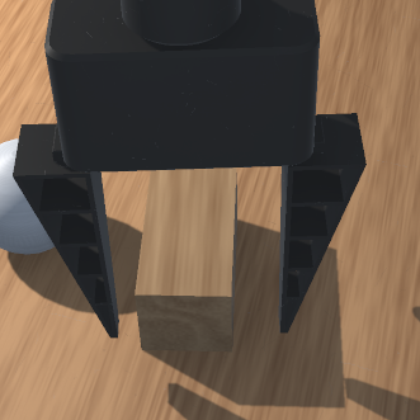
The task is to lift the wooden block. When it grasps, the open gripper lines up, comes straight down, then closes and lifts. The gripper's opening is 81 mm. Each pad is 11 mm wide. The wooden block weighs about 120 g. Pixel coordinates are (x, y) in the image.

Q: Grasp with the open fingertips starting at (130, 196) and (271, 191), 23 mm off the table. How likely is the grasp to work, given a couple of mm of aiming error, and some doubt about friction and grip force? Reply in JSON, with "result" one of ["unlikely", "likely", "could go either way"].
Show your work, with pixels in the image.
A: Way in: clear.
The fingers overlap it by 22 mm from their tips.
Width at the pads: 48 mm
Once gripped, the pads press on it head-on.
Weight: about 120 g
Center of mass: (190, 253), 47 mm horizontally from the middle of where it's gripped
The pads can hold that.
Answer: {"result": "likely"}
